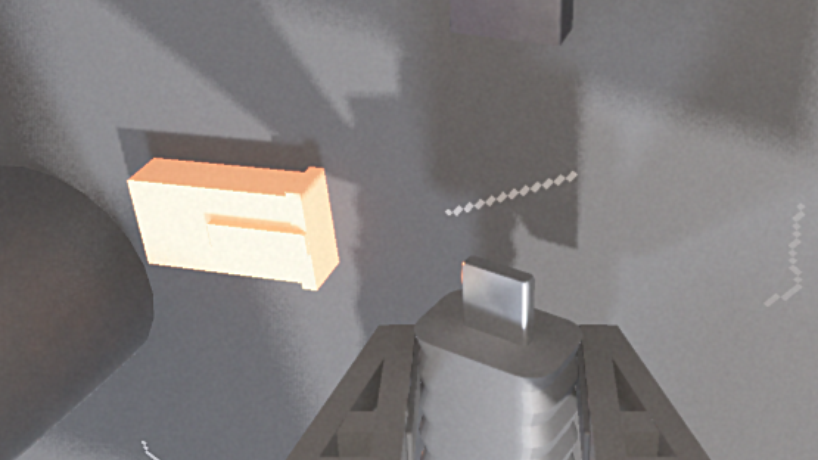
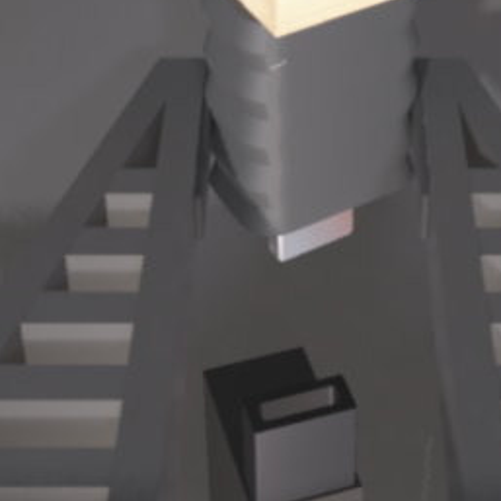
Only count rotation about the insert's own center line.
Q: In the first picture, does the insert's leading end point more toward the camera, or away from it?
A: toward
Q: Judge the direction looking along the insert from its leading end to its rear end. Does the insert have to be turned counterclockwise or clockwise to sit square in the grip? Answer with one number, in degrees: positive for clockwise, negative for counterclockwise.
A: -30
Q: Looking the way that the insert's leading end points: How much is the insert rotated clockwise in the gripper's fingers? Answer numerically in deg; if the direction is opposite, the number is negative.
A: -30
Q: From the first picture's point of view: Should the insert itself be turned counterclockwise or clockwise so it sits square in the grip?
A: counterclockwise
